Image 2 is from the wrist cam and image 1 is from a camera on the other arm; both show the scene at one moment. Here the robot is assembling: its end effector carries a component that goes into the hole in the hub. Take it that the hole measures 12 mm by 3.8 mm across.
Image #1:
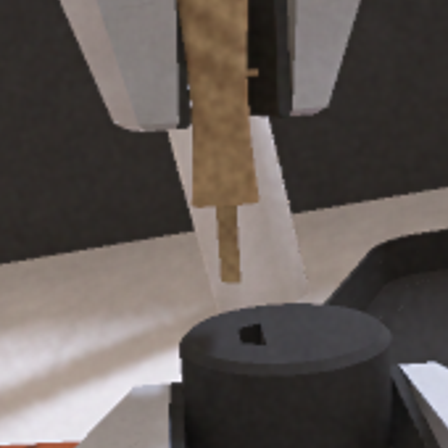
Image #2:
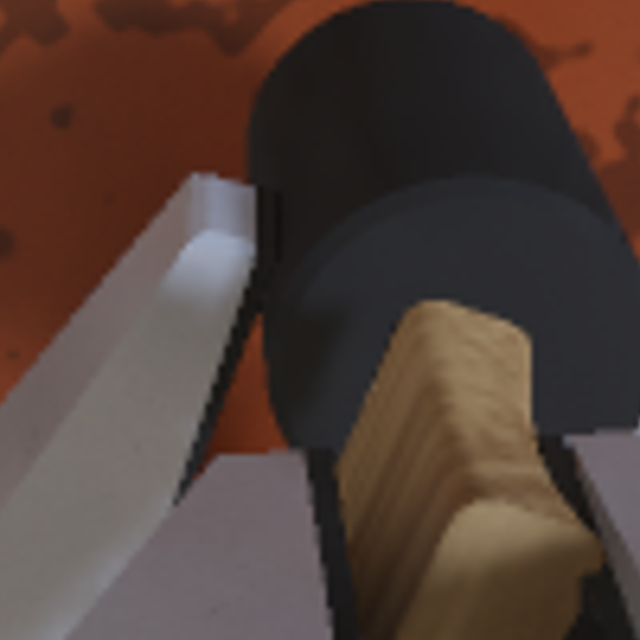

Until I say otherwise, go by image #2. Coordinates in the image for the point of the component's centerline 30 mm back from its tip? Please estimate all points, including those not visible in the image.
(443, 563)
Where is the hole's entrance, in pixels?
(403, 365)
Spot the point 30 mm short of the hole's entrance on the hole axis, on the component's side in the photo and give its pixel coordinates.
(444, 548)
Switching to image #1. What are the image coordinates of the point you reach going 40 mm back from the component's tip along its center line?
(213, 5)
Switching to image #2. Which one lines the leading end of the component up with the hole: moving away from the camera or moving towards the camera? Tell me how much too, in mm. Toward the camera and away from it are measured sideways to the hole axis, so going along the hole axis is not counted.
Away, 4.4 mm
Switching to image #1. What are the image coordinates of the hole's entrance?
(251, 334)
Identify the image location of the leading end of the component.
(230, 276)
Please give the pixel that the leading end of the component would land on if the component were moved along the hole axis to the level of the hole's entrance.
(234, 329)
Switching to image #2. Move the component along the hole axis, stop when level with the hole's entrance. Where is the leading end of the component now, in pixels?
(389, 320)
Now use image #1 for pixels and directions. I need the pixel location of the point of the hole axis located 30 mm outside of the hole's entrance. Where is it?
(240, 141)
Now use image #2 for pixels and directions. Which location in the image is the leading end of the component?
(399, 367)
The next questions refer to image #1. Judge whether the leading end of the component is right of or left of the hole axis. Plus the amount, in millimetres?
Left, 2.7 mm
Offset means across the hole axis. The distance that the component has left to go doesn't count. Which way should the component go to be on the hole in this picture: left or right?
right
